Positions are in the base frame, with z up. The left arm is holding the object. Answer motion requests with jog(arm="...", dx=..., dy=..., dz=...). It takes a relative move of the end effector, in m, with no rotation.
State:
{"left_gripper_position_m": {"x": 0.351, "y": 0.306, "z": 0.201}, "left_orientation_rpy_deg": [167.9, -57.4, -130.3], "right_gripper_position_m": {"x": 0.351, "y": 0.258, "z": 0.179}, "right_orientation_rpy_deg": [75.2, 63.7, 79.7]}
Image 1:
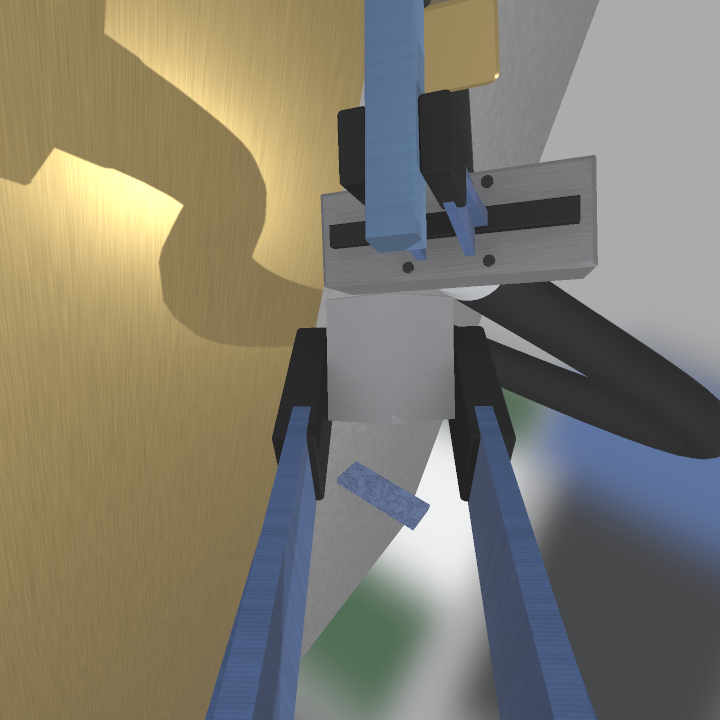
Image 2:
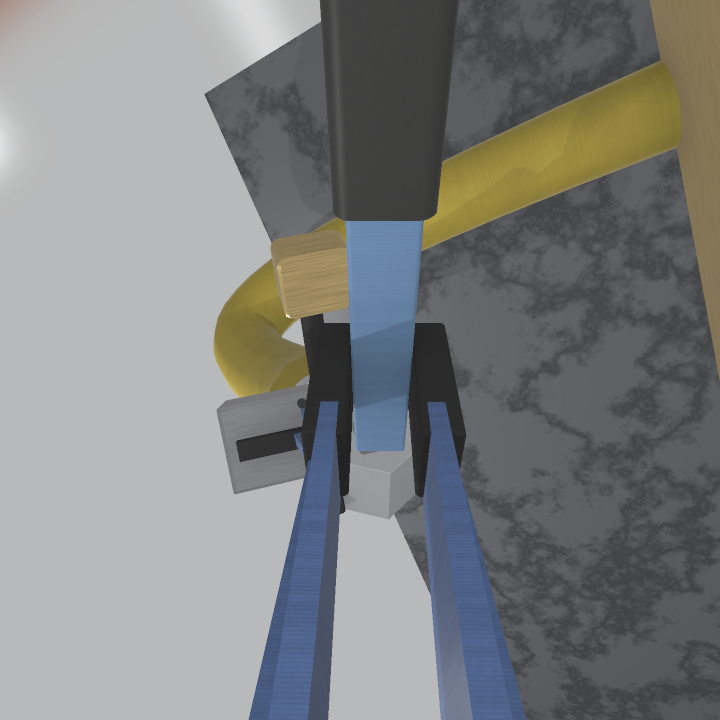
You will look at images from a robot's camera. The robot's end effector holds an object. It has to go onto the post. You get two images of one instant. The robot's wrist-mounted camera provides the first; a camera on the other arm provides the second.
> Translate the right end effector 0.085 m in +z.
jog(arm="right", dx=0.000, dy=0.000, dz=0.085)
